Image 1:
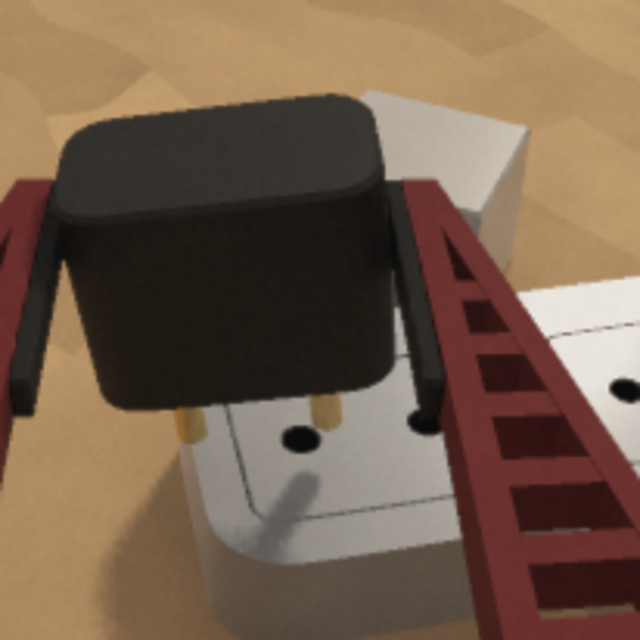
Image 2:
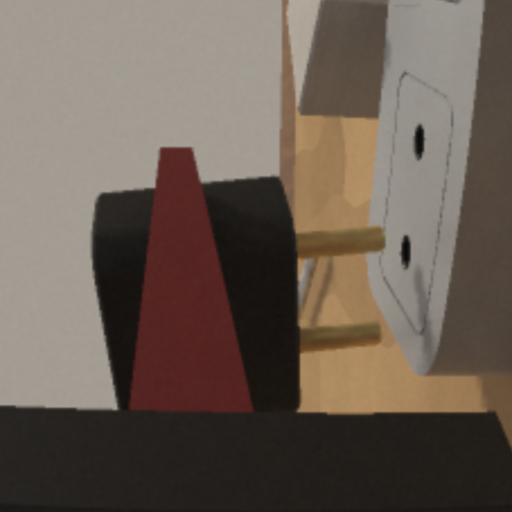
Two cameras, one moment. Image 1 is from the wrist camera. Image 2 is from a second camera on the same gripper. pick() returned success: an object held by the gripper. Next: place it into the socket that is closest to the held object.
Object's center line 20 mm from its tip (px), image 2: (265, 298)

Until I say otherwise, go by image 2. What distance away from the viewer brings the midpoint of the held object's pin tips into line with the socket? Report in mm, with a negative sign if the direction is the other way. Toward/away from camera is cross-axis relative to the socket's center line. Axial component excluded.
-4.8

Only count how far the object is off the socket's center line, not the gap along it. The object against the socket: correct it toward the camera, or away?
toward the camera
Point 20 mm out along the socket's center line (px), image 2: (294, 193)
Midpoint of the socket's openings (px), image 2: (412, 198)

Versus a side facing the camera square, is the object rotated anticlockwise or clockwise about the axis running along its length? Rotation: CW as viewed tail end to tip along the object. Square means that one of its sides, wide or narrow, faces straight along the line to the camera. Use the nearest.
Clockwise
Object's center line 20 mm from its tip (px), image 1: (242, 322)

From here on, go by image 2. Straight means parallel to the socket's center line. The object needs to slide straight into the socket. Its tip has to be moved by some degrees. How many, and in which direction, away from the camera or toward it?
3 degrees, away from the camera.

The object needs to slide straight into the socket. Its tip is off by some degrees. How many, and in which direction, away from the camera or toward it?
3 degrees, toward the camera.
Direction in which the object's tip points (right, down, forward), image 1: [0.13, 0.83, 0.54]

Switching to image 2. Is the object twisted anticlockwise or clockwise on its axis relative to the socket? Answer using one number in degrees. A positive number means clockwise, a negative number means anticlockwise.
10

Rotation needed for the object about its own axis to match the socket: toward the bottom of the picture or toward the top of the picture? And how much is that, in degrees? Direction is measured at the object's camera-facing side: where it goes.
10° up
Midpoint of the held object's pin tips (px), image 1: (260, 429)
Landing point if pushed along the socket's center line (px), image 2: (402, 287)
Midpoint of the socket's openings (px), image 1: (364, 430)
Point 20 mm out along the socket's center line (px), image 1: (375, 324)
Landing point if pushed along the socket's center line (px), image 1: (259, 447)

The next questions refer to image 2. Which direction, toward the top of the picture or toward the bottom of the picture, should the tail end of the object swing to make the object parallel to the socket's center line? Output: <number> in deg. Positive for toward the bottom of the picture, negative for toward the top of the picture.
-7
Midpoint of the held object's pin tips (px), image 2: (381, 286)
